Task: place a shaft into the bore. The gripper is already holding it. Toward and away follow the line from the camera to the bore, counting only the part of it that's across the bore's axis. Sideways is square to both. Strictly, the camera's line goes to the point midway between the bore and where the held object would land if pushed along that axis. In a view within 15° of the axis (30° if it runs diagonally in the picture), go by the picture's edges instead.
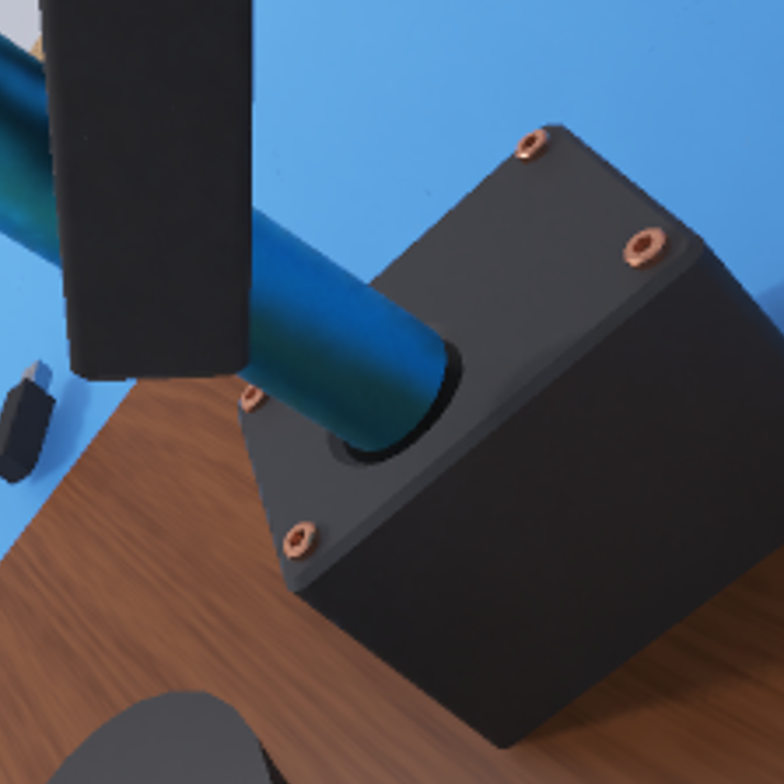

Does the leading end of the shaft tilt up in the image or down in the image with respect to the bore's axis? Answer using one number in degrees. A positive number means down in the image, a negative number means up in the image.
-8

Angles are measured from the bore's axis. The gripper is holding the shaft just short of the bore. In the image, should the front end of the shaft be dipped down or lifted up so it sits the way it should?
down

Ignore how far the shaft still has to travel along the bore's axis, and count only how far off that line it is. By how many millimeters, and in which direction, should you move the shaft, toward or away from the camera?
19 mm away from the camera

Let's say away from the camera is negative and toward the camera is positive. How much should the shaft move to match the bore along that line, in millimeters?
-19 mm
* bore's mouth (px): [393, 393]
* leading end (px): [393, 387]
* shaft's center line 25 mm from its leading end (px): [239, 288]
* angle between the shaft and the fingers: 51°
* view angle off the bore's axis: 57°
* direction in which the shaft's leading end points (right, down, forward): [0.77, 0.47, 0.42]

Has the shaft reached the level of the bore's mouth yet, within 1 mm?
no
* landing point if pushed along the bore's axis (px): [454, 443]
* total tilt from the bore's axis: 8°
